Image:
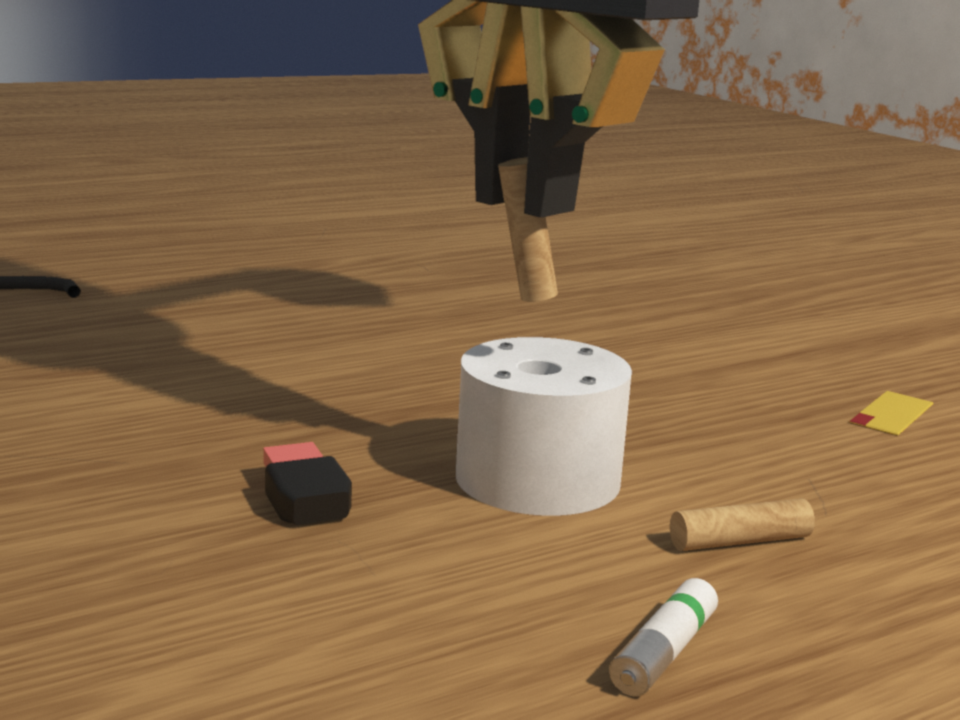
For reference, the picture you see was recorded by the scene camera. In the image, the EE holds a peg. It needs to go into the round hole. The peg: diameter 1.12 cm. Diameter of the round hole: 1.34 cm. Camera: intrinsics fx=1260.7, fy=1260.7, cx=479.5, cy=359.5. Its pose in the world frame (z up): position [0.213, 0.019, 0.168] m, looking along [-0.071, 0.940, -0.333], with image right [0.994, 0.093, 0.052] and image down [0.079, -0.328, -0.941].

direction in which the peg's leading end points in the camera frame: [0.17, 0.93, 0.31]
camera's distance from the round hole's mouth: 38.6 cm
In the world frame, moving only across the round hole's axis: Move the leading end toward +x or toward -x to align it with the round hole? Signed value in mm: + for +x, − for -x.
1.5
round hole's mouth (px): (539, 366)
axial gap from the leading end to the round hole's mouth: 22.4 mm
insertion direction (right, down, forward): [-0.05, 0.94, 0.33]
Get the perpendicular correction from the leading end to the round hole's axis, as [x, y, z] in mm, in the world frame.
[1.5, -0.4, 0.0]
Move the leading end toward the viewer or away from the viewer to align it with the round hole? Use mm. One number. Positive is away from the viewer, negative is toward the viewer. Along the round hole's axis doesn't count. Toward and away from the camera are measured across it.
-0.5
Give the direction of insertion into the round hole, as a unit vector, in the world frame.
[0.00, 0.00, -1.00]
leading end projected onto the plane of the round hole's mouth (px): (534, 366)
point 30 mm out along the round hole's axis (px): (545, 272)
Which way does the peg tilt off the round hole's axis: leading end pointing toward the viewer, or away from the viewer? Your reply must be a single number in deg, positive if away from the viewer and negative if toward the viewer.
0
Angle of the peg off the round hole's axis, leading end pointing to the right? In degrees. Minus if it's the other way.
13
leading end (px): (539, 295)
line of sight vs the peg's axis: 74°
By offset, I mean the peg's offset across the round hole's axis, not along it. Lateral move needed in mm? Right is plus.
1.5 mm
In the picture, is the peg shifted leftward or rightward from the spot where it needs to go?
It's shifted leftward.
